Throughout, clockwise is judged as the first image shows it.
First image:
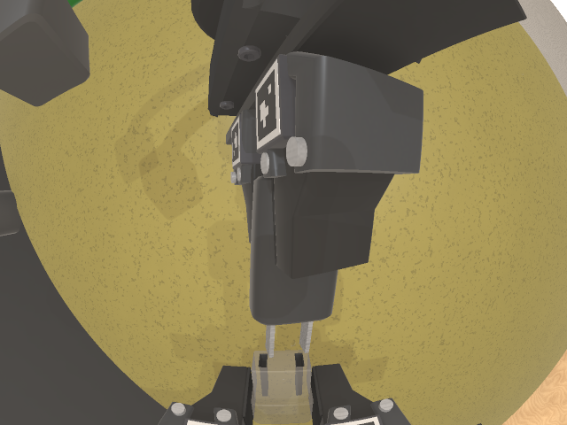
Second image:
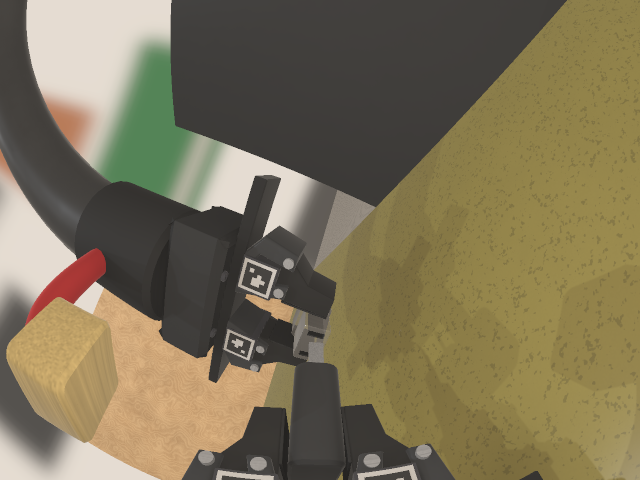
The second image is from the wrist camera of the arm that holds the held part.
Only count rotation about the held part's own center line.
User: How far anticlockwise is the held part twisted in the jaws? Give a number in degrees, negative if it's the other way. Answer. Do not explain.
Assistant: -6
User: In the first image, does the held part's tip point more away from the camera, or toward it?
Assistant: Away
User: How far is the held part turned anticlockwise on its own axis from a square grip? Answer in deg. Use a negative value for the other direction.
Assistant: -6
